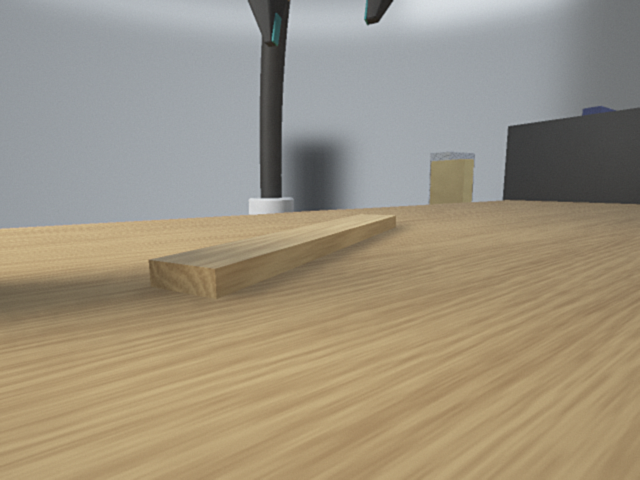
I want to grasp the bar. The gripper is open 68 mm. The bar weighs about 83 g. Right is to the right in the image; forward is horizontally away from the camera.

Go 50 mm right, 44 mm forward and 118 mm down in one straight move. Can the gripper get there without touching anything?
Yes
